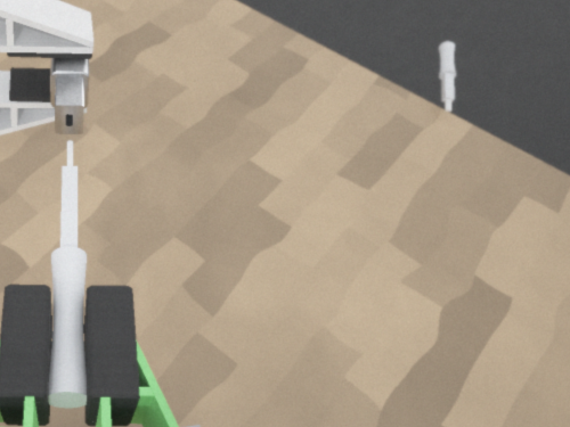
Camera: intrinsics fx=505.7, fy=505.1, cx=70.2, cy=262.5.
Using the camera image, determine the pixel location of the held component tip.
[70, 145]

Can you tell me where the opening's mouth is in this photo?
[69, 120]

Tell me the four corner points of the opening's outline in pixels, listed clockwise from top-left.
[65, 114], [73, 114], [72, 126], [65, 126]

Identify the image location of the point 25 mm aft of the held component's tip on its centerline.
[69, 217]

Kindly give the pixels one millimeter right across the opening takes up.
3.8

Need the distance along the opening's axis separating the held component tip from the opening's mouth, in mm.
3.5

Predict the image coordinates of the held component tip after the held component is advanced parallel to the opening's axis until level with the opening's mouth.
[70, 136]

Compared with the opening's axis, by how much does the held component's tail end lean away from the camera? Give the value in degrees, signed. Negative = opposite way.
0.0

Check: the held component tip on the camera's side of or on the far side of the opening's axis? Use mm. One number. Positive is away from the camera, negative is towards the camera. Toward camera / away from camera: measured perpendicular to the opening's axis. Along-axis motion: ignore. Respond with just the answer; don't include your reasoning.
+5.6

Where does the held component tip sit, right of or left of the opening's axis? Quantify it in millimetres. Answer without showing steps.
0.3 mm right
